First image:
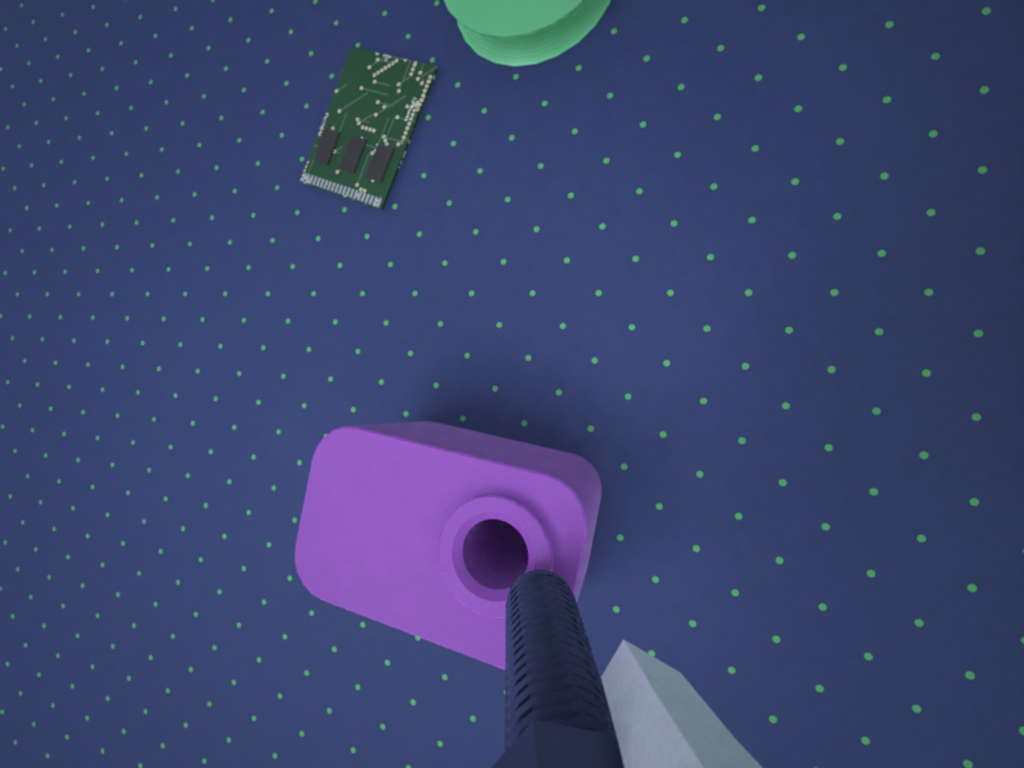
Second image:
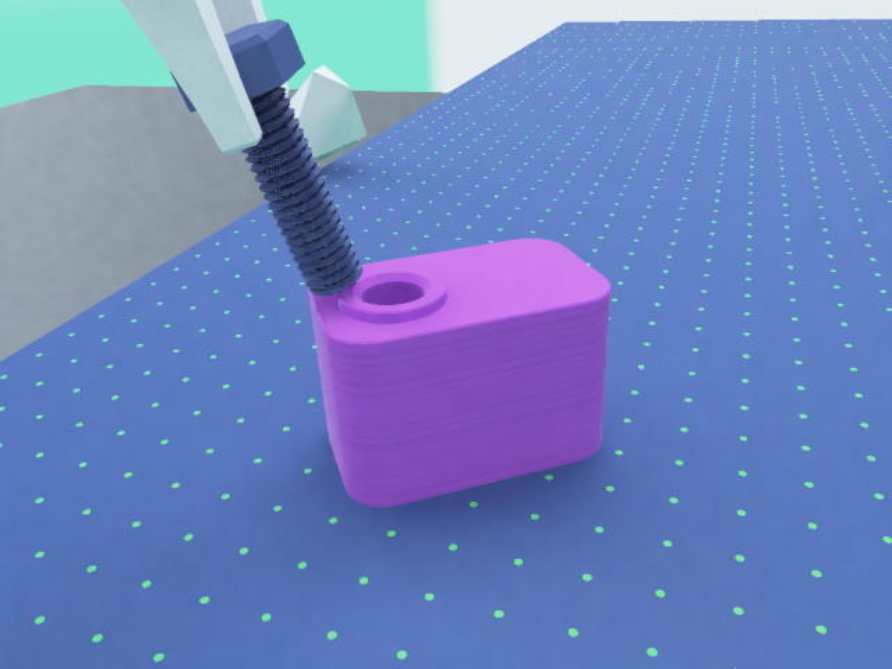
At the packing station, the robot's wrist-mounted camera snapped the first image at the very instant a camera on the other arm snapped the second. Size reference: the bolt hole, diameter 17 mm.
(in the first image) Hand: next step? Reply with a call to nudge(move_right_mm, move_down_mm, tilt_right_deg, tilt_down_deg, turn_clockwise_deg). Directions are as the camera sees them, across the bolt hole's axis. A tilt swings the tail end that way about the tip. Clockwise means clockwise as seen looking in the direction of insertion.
nudge(-12.1, -8.5, -16, -3, 0)
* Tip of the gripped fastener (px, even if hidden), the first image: (540, 602)
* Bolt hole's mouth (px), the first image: (492, 556)
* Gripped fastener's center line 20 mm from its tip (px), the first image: (548, 656)
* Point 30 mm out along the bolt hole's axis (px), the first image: (440, 610)
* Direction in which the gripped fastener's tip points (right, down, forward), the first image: [0.00, 0.00, 1.00]
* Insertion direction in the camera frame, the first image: [0.27, 0.06, 0.96]
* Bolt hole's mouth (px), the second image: (392, 288)
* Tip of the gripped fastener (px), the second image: (336, 280)
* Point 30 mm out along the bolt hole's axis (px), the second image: (382, 177)
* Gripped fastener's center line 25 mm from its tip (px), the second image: (298, 197)
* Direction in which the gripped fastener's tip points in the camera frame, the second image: [0.31, 0.80, 0.52]
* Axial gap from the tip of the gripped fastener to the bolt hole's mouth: 2.2 mm
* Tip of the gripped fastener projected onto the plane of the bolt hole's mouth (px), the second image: (337, 287)
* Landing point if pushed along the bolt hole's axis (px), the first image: (542, 598)

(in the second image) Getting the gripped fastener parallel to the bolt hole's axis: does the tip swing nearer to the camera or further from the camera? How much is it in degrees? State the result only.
3° nearer

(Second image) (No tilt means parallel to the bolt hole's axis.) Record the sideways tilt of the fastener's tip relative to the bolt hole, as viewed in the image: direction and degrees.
Right, 16°

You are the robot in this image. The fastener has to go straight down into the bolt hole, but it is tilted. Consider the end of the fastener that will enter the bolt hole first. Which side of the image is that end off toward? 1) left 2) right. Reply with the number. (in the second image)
2
